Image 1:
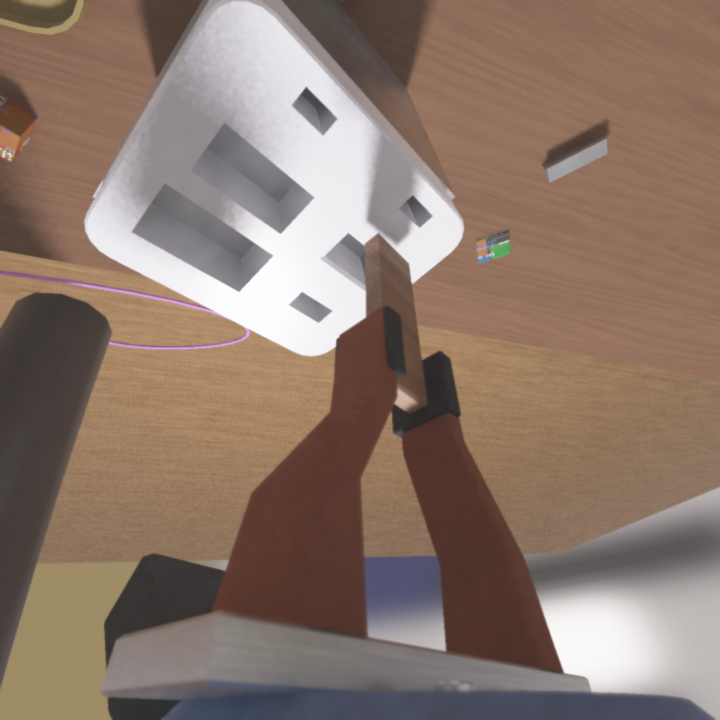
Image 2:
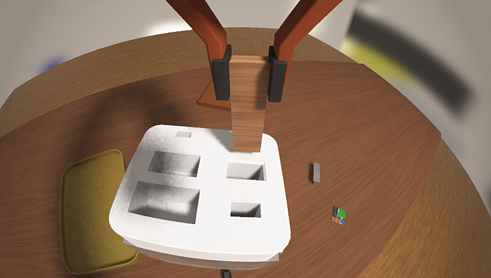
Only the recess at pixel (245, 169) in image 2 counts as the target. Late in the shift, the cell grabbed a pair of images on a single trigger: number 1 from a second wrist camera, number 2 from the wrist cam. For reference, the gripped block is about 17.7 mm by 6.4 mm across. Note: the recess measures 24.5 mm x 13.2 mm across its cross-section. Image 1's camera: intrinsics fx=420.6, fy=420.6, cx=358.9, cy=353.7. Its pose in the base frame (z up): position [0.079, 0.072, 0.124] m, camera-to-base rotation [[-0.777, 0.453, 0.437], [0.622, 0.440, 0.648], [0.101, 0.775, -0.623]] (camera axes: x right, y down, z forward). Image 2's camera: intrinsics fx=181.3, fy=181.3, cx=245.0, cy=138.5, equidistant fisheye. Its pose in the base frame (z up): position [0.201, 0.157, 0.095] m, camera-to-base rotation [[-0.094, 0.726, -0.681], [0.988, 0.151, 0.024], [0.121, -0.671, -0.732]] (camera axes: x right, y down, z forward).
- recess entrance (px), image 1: [359, 263]
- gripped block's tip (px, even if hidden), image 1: [387, 252]
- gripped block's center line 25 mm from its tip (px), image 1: [390, 297]
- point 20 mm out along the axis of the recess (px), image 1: [367, 297]
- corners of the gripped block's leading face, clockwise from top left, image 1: [367, 242], [377, 234], [406, 262], [396, 269]
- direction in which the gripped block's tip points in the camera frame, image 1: [0.00, -0.75, 0.67]
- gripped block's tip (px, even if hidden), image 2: [247, 149]
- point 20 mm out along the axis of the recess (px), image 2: [249, 149]
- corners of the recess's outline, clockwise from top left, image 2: [227, 160], [263, 163], [264, 179], [226, 176]
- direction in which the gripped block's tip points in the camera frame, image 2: [-0.01, 0.65, 0.76]
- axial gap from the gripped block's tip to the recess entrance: 6.4 mm
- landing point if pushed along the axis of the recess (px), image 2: [245, 155]
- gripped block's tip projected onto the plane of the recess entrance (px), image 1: [383, 242]

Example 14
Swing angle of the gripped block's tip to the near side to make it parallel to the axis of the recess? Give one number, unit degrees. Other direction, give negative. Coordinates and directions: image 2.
+7

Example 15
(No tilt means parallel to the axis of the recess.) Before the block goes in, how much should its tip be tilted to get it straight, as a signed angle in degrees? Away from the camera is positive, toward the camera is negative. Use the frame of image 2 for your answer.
-7°

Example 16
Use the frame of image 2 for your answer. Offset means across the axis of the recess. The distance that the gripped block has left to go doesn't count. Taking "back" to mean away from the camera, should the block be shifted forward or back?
forward

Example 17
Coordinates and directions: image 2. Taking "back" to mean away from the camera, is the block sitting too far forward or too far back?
too far back

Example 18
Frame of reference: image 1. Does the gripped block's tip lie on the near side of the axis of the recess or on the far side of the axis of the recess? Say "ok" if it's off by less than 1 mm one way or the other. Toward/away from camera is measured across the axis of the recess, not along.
near side

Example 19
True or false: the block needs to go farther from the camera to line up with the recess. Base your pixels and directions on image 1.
True
